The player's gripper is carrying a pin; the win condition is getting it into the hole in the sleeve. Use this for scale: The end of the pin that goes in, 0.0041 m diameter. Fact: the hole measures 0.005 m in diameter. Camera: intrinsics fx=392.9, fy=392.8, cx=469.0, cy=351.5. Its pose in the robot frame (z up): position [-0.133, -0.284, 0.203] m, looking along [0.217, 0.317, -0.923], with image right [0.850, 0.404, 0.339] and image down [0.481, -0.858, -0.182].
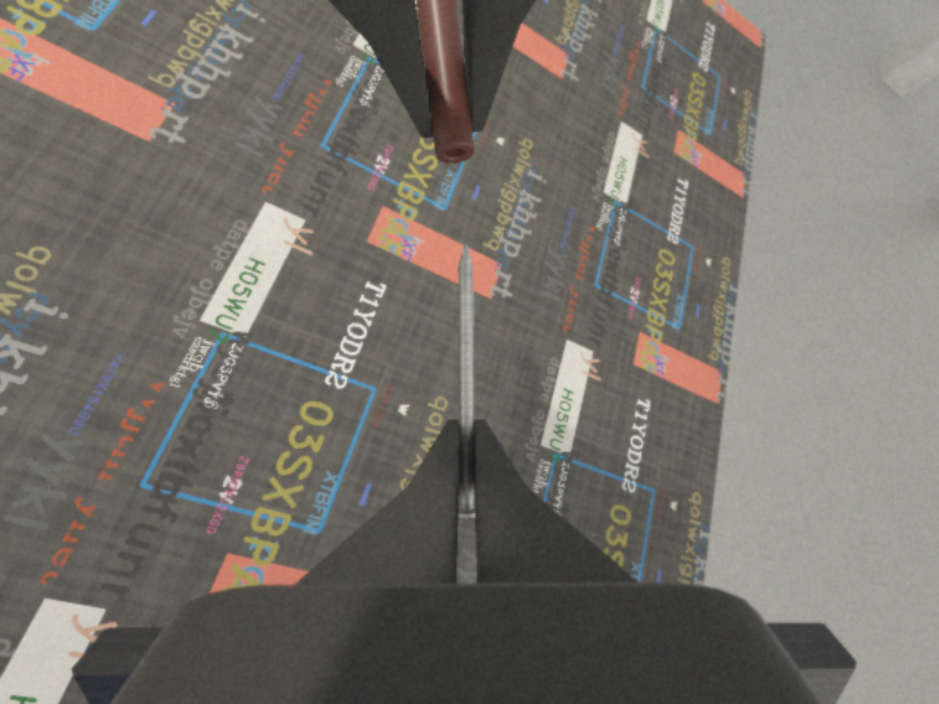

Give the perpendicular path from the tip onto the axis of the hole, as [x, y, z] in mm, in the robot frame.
[0.1, 0.1, 0.1]
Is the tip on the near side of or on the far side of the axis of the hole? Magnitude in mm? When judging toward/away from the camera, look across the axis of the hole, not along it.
0 mm
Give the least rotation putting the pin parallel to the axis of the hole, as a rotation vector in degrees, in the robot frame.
[-1, -2, 6]
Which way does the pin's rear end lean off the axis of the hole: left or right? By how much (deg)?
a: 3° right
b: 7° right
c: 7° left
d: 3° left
c
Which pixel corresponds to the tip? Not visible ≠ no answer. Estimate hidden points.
(465, 243)
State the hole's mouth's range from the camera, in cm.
11.7 cm
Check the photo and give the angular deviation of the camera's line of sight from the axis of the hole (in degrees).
63°
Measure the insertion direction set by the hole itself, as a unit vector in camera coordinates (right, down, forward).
[-0.12, -0.99, 0.00]
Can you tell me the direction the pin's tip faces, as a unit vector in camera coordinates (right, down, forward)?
[0.00, -1.00, 0.00]
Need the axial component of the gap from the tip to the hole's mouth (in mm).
24 mm
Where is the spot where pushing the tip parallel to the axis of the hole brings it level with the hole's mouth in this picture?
(454, 154)
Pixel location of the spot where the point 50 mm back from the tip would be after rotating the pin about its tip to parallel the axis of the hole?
(488, 430)
